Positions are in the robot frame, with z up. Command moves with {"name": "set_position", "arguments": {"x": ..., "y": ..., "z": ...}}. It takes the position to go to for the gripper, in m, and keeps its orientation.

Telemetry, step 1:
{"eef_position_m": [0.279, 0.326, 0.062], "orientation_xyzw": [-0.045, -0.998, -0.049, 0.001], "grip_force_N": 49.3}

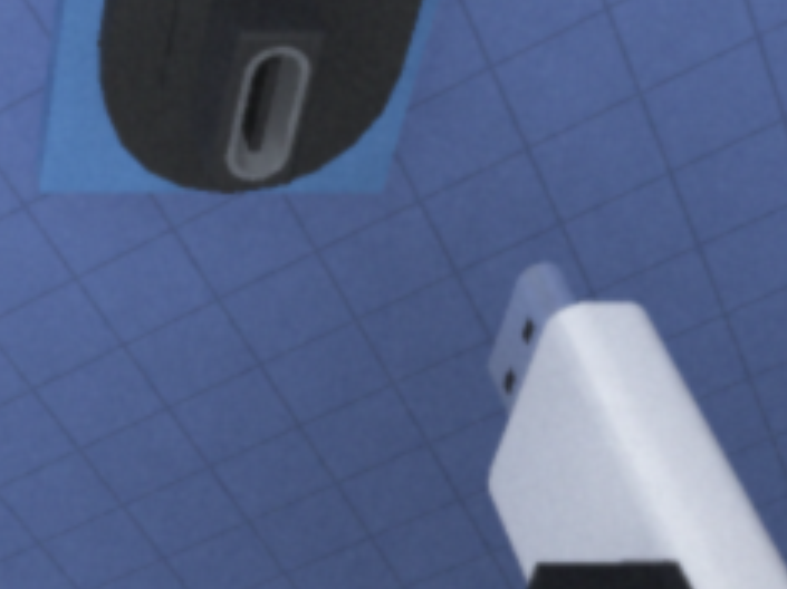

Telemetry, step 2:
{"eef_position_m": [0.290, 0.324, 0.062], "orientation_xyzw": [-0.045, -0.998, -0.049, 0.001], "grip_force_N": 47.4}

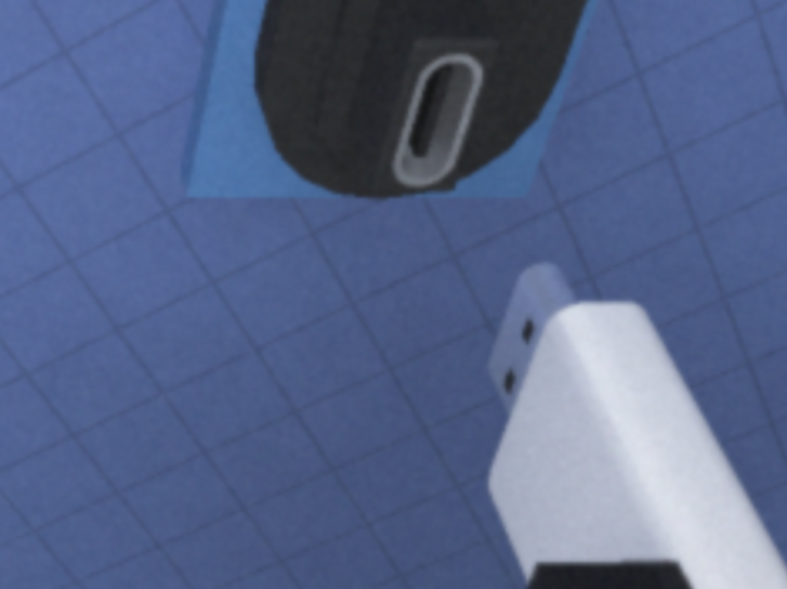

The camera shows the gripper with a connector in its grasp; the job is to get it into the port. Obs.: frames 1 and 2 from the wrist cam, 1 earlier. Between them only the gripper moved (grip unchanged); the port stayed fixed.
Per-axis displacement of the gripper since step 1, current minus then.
[0.011, -0.002, 0.000]

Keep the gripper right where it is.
{"name": "set_position", "arguments": {"x": 0.290, "y": 0.324, "z": 0.062}}
